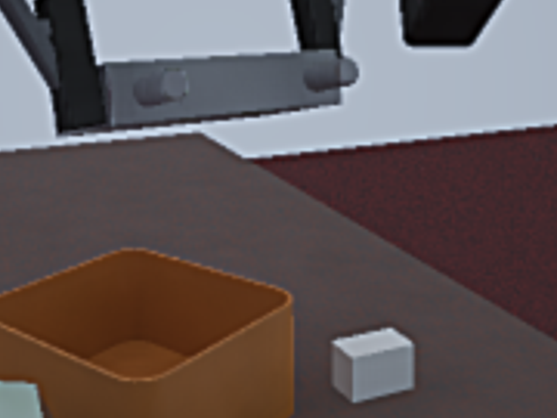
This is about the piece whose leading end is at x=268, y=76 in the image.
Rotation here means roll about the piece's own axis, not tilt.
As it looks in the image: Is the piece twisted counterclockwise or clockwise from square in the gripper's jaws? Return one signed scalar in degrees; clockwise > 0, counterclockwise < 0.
+5
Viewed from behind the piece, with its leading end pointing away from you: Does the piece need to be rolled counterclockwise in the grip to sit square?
no
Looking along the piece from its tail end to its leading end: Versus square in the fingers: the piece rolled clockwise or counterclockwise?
counterclockwise
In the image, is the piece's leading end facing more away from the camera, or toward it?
toward
